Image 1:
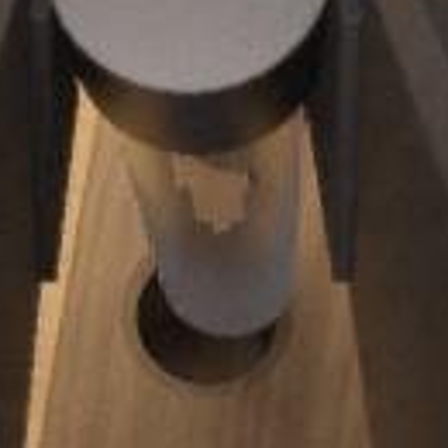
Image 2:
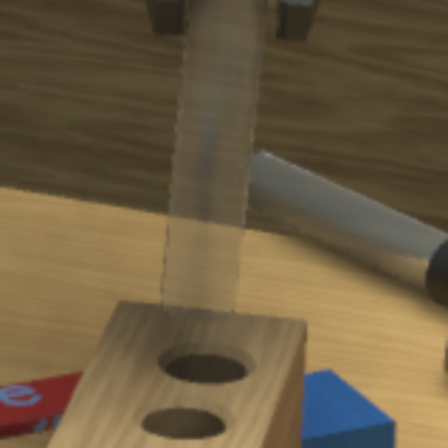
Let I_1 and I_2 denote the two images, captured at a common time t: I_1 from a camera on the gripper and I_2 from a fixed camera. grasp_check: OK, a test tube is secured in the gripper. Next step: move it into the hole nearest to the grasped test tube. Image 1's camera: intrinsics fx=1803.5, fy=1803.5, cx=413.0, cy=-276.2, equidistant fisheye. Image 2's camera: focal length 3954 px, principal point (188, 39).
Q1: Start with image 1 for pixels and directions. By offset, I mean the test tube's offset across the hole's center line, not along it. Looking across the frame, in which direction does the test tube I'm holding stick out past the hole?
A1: To the right.

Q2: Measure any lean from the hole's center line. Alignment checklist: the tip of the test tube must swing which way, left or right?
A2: left

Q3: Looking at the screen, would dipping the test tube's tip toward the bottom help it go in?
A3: No

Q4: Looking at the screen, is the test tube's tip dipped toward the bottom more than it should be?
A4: Yes

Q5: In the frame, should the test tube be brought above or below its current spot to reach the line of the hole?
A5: Below

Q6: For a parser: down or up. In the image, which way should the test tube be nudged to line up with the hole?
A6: down

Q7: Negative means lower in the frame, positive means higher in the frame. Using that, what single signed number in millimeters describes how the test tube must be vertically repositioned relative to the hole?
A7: -2.2 mm
